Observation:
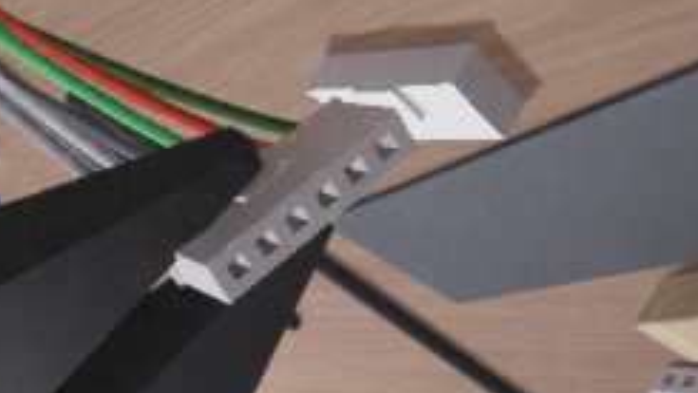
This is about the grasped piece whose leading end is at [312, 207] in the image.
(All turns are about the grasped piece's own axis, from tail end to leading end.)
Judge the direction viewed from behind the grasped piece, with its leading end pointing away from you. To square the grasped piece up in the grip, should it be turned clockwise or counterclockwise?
Clockwise

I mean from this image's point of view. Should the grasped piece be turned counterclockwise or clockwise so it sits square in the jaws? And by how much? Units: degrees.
17.6 deg counterclockwise

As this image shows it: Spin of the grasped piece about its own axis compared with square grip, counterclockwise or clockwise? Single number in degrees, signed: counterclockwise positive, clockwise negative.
-17.6

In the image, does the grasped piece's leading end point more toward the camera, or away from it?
Toward

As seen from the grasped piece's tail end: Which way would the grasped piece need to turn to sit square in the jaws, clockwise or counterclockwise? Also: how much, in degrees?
17.6 deg clockwise
